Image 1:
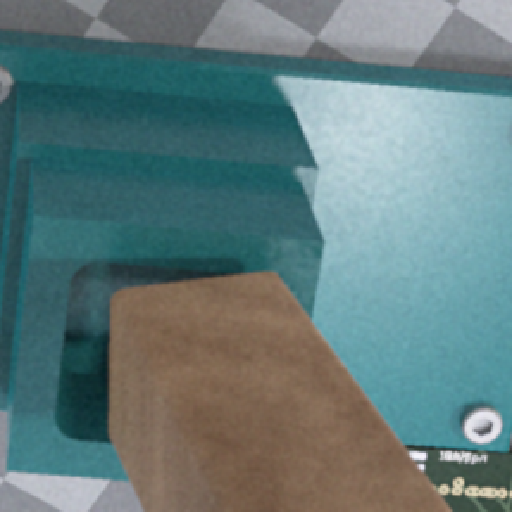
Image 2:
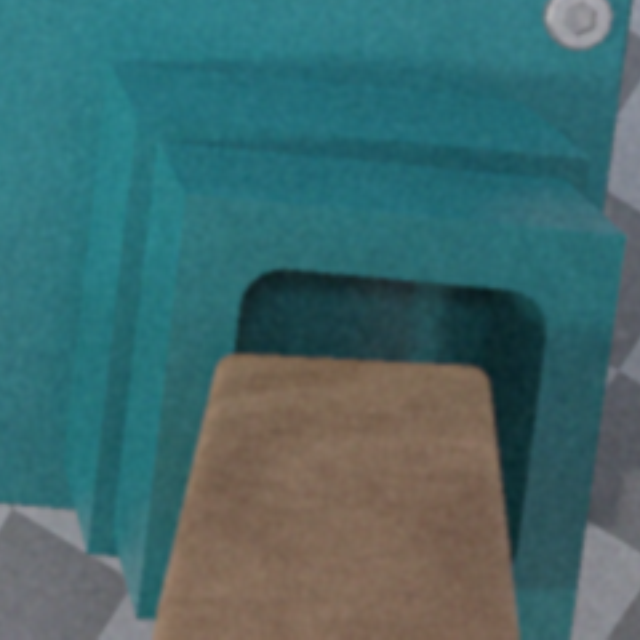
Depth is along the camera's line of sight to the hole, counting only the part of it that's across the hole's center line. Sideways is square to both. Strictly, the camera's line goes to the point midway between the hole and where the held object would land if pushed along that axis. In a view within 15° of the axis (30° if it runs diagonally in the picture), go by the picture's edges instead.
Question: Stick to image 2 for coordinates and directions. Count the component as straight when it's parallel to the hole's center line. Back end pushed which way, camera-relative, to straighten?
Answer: Away from the camera.
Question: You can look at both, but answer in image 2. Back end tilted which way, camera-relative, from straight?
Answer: Toward the camera.
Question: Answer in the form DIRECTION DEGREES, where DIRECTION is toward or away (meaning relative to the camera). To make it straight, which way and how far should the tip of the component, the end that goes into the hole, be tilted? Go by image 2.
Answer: toward 8
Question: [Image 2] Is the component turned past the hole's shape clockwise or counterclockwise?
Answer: counterclockwise
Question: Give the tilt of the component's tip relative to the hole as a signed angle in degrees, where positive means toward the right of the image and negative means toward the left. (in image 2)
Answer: +10°
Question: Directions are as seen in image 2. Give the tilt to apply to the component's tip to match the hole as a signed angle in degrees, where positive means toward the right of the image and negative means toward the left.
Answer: -10°
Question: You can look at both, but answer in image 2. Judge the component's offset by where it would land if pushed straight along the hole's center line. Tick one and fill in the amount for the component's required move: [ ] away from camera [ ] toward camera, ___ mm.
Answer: Toward camera, 1.2 mm
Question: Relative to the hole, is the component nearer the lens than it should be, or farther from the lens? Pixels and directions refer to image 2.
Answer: Farther
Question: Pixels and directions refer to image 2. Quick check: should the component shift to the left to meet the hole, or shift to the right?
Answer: It should shift to the right.
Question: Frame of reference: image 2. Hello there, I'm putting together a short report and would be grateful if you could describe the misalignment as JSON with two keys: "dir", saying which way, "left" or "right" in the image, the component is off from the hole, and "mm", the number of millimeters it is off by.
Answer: {"dir": "left", "mm": 4.3}
